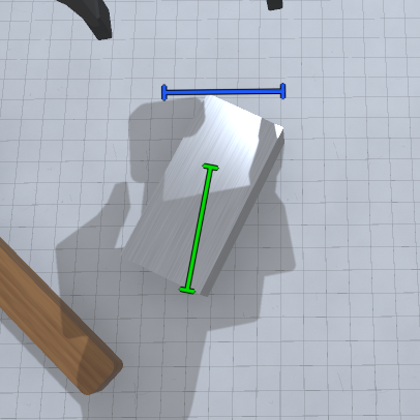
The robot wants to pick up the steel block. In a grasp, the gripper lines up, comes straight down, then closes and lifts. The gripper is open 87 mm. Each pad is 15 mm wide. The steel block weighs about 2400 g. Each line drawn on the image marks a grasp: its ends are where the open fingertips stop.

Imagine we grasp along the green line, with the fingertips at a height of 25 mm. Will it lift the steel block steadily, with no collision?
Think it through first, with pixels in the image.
Open fingertips: (187, 290) and (210, 167)
Way in: a finger hits the steel block at (220, 161).
Answer: No.
